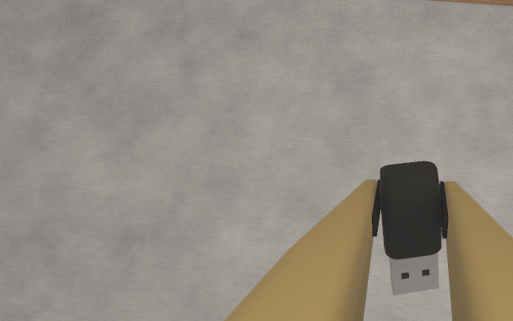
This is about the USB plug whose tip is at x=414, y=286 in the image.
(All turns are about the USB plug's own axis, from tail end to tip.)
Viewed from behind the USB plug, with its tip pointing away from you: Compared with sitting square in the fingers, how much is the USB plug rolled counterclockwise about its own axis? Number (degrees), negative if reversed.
+11
